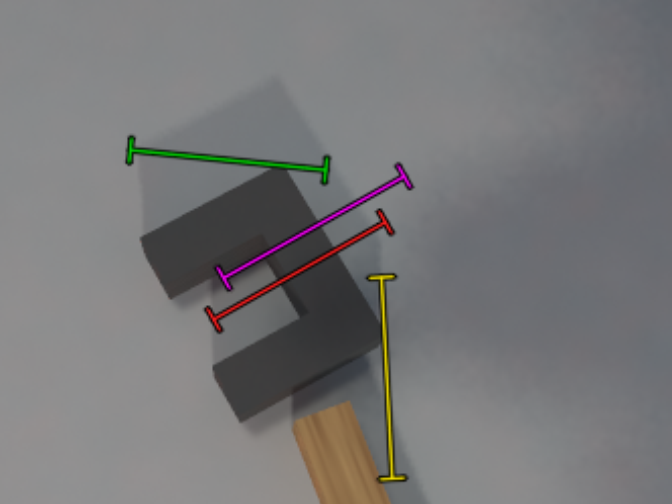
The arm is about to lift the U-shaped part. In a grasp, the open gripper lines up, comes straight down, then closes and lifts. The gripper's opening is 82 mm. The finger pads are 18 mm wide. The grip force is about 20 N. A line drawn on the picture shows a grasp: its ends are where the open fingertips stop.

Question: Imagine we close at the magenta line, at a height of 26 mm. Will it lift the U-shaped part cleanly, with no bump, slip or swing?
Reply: No
